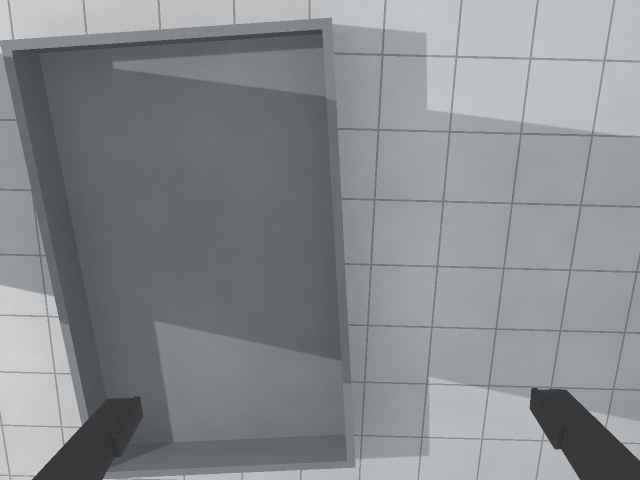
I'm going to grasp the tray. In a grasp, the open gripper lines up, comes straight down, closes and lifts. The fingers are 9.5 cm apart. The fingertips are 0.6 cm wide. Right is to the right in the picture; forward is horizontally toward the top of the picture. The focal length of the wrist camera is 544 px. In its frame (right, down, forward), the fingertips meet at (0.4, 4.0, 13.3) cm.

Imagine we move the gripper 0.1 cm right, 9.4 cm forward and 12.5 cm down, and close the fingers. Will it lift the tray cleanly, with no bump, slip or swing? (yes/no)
no

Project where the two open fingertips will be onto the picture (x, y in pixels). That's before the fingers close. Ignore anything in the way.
(221, 39) and (448, 31)

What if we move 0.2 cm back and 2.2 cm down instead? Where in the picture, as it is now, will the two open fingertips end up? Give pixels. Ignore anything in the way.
(168, 368) and (500, 360)

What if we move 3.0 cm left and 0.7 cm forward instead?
(16, 378) and (407, 370)

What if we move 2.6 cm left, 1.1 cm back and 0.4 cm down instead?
(50, 432) and (416, 425)

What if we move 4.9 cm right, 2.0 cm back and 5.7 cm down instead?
(337, 364) and (606, 358)
